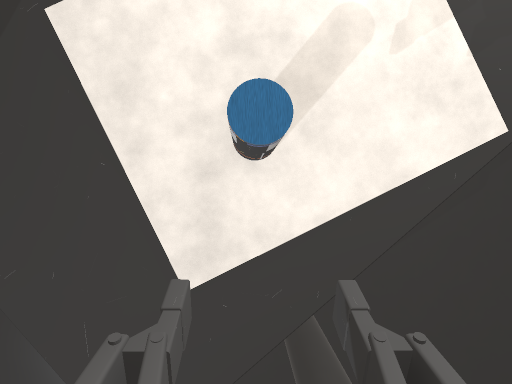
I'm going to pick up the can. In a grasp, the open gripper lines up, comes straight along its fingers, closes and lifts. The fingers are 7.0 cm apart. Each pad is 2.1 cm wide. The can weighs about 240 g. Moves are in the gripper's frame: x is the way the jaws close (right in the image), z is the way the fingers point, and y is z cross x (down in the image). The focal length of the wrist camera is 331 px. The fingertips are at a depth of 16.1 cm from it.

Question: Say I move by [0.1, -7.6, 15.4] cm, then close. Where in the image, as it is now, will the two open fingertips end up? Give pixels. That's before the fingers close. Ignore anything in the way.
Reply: [216, 106] and [298, 108]

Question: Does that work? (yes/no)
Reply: yes
